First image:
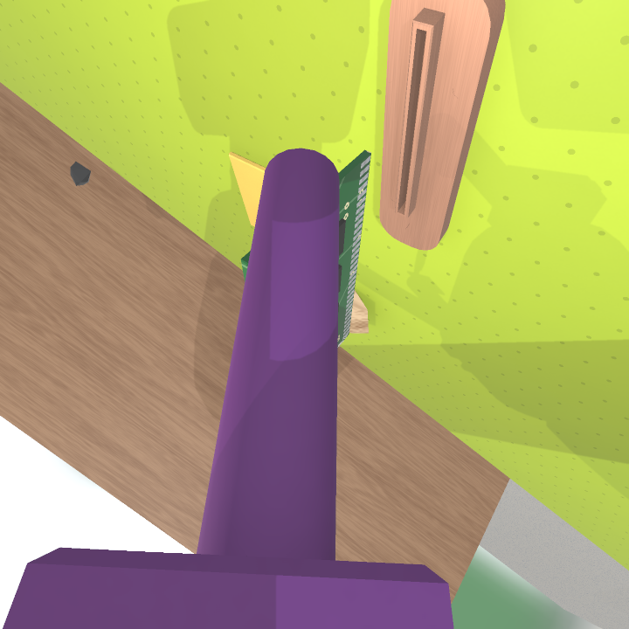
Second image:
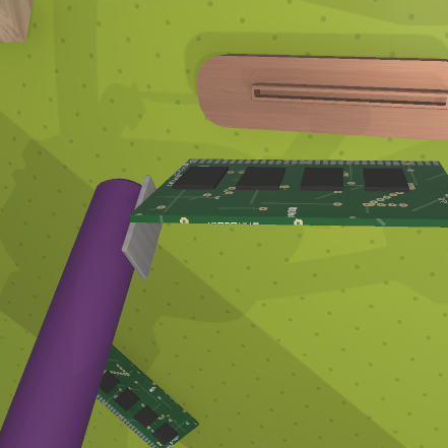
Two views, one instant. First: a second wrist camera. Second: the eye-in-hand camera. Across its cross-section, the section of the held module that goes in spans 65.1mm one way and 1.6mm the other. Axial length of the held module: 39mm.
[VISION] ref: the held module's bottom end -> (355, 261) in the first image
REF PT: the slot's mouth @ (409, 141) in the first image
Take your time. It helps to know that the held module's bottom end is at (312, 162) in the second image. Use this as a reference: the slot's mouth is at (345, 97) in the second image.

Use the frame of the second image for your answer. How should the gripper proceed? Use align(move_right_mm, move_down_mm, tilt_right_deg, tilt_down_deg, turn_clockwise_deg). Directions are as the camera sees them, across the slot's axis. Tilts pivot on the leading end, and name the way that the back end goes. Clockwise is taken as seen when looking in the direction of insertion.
align(-0.2, -9.2, -11, 1, 1)
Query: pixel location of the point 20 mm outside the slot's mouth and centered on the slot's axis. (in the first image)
(375, 184)
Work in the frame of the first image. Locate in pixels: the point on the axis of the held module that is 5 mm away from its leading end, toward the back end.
(345, 273)
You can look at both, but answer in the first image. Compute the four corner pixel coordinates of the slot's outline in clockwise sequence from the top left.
(416, 28), (427, 31), (404, 214), (397, 211)
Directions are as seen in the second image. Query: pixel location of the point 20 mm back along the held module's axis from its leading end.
(307, 188)
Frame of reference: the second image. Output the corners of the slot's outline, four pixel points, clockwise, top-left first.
(254, 89), (446, 97), (445, 105), (254, 97)
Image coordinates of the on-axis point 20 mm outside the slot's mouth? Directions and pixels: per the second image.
(333, 108)
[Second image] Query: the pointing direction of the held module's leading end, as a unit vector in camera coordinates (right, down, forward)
[0.05, -0.34, 0.94]
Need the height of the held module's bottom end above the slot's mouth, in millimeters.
45.9
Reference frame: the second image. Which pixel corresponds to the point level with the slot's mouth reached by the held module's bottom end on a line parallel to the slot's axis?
(345, 123)
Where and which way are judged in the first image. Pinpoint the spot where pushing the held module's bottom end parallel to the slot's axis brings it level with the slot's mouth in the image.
(437, 151)
